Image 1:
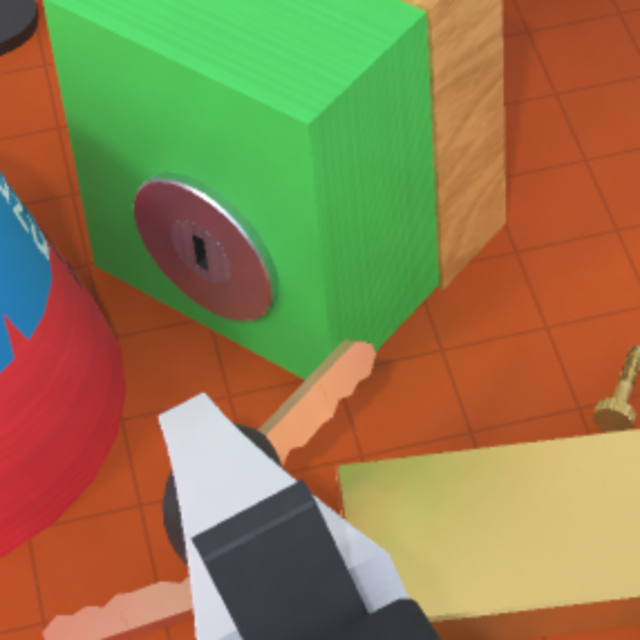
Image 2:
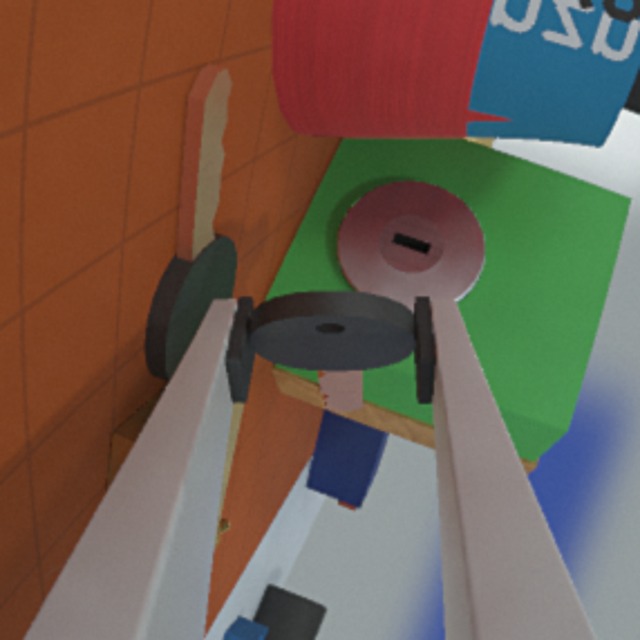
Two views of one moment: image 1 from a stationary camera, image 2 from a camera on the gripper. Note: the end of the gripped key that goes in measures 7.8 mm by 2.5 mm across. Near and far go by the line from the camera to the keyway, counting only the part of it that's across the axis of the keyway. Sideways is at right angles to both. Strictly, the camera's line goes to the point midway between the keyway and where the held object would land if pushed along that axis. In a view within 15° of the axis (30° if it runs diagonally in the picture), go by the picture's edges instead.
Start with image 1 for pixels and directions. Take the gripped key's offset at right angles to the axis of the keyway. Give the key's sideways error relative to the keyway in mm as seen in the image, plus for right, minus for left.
+32 mm
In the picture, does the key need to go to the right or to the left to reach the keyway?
It needs to go to the left.
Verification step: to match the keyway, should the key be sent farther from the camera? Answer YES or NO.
YES
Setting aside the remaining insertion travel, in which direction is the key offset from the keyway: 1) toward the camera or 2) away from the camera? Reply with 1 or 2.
1
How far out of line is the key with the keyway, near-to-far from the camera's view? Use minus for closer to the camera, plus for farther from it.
-20 mm
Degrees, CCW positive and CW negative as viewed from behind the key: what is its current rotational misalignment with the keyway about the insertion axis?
21°
